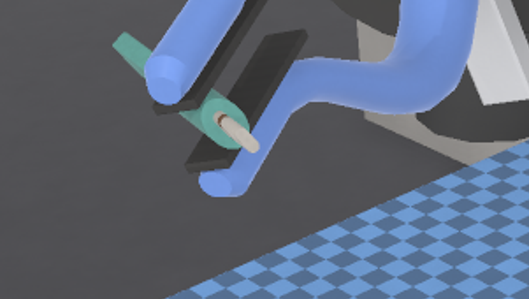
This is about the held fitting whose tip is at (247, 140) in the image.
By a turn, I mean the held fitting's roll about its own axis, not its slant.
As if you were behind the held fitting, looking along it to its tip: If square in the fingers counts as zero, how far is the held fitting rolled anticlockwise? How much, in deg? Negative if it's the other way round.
-14
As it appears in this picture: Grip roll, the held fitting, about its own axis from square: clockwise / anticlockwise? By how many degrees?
14° anticlockwise
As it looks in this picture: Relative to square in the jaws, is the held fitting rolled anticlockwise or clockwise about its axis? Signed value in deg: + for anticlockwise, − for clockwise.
14
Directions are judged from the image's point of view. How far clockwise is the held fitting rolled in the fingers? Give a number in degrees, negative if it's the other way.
-14
